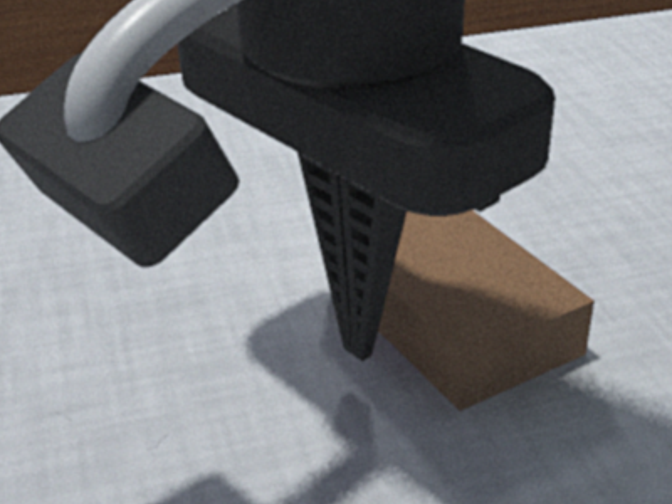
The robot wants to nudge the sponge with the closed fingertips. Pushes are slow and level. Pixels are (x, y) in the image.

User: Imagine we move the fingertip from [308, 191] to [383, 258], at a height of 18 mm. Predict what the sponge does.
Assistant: It slides, and turns counterclockwise by about 10° (seen from above).
